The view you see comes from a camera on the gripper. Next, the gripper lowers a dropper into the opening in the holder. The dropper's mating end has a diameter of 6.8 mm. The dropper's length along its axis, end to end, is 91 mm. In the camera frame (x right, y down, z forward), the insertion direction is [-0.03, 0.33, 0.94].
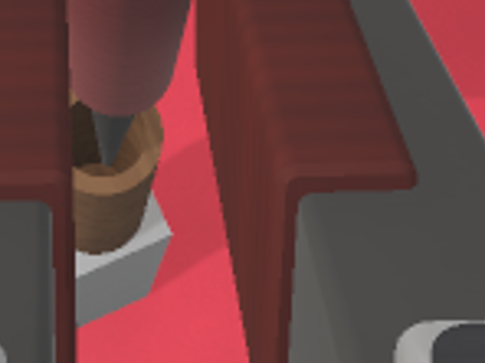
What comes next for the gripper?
Move the dropper 4 mm toward the top of the picture. Then push it straight in.
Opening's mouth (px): [102, 134]
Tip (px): [107, 160]
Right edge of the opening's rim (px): [146, 134]
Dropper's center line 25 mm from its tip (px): [113, 112]
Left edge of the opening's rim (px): [59, 134]
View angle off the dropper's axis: 12°
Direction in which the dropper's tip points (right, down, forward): [-0.03, 0.33, 0.94]
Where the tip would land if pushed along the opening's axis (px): [106, 167]
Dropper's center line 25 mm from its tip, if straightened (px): [113, 112]
